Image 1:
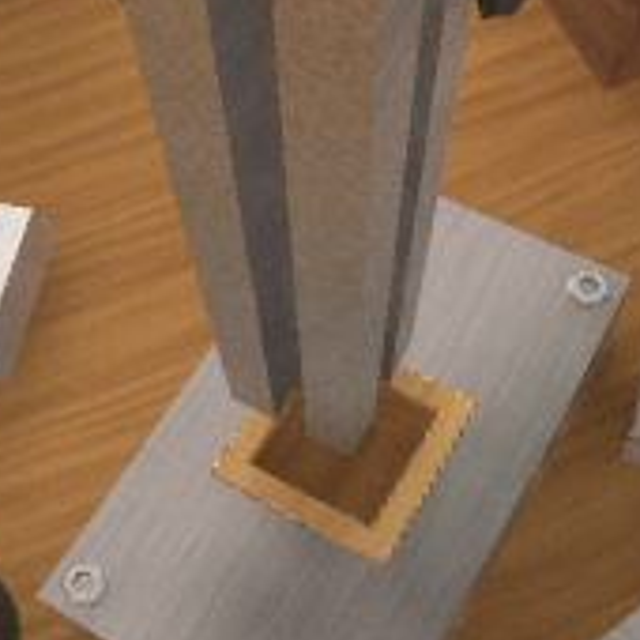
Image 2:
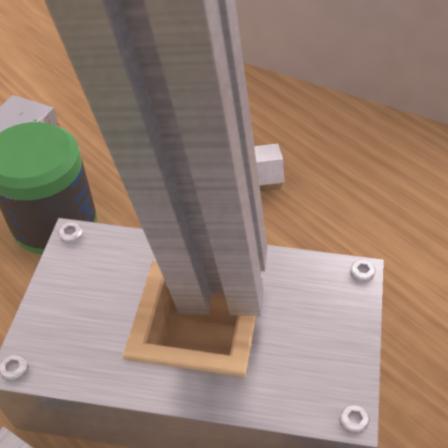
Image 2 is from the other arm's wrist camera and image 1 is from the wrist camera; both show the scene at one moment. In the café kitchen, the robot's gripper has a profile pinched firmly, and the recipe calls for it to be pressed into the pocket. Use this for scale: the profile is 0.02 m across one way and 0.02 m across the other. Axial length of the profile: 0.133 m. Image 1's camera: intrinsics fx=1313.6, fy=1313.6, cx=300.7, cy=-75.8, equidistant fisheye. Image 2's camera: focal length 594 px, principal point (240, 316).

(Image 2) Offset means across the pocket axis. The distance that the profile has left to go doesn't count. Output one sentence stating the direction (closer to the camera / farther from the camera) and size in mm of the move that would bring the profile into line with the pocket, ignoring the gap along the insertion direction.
Move it 6 mm closer to the camera.

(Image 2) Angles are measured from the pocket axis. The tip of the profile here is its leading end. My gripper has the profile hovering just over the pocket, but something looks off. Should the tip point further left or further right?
Further left.

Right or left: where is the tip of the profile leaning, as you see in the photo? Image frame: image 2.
right

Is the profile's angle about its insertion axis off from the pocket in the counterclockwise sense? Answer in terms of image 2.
Yes.

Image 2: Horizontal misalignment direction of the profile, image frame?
right

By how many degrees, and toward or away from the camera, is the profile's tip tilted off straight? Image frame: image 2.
5 degrees, away from the camera.

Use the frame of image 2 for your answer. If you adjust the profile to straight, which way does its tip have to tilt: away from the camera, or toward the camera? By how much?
Toward the camera, 5 degrees

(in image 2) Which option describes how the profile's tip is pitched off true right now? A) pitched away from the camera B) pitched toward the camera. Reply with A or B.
A
